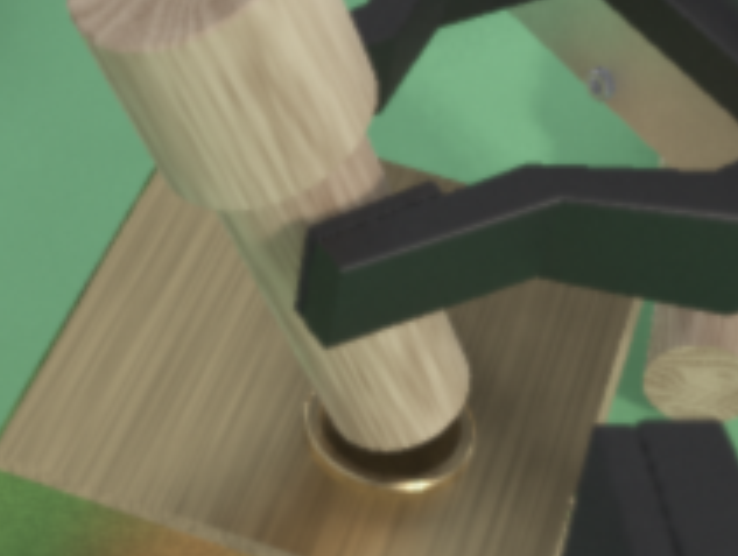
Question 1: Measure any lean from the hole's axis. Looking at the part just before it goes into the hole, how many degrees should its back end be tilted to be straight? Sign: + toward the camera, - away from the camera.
-12°
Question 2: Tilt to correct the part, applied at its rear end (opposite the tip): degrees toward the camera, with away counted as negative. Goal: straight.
-12°
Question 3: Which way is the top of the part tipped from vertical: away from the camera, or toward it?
toward
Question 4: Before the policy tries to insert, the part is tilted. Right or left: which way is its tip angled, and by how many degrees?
Right, 24 degrees
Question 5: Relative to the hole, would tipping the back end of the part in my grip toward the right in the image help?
Yes
